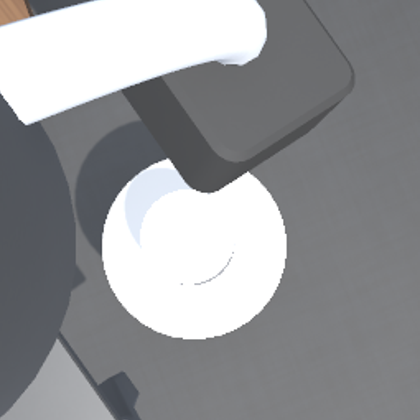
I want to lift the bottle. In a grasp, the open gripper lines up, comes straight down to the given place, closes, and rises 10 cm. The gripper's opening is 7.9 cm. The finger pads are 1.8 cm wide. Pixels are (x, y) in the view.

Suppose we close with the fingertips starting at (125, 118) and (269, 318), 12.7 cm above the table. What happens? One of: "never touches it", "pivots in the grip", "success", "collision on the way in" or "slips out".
success
